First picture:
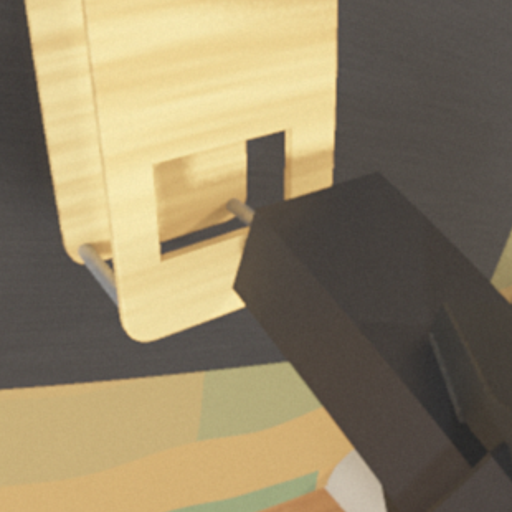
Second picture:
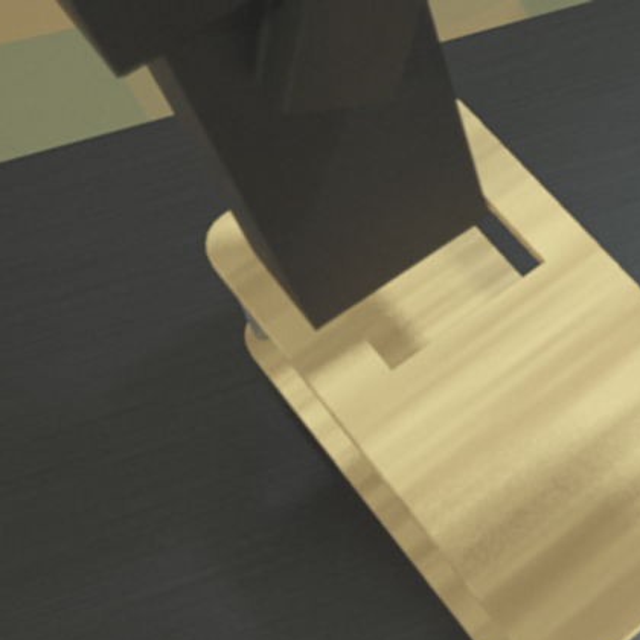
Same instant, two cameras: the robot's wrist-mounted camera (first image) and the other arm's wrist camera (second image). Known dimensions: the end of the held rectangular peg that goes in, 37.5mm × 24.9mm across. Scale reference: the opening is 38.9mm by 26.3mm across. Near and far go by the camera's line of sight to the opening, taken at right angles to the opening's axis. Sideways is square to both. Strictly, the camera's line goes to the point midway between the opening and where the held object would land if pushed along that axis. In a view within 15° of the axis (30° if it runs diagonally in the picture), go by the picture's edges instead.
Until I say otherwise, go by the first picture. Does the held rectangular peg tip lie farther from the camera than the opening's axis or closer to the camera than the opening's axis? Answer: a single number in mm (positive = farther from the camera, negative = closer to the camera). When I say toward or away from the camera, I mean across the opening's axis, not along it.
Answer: 10.3

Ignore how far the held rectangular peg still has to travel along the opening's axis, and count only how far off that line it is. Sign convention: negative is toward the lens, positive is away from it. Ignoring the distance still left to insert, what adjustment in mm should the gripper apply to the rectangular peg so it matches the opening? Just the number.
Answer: -10.3

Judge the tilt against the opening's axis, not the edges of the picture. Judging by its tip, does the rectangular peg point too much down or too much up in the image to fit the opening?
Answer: up

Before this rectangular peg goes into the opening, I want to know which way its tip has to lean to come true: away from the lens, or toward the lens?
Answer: Away from the lens

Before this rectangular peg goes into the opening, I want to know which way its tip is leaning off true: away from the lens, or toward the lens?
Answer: Toward the lens

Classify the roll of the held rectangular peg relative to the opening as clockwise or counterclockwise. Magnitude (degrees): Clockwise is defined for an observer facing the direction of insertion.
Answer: clockwise, 3°

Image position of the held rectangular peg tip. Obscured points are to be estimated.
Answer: (306, 228)

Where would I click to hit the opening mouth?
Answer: (227, 193)

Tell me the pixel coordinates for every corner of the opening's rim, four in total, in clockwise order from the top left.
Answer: (151, 164), (292, 127), (290, 219), (160, 262)

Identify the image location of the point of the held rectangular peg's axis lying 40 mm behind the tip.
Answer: (417, 354)

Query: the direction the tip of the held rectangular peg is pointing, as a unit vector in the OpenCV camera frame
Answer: [-0.47, -0.68, 0.57]

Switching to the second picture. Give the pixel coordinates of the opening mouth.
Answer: (430, 268)

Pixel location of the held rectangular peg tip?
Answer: (369, 235)

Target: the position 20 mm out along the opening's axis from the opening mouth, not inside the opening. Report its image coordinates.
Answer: (427, 216)

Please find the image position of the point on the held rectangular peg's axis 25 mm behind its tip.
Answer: (326, 134)

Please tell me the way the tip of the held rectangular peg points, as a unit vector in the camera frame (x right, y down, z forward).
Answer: [0.22, 0.57, 0.80]

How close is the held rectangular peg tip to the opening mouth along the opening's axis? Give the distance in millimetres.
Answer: 18.6 mm

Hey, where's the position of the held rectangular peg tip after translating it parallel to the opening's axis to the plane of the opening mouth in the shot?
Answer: (376, 283)

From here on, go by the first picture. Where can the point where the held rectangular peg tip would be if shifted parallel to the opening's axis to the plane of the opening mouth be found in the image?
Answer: (262, 197)
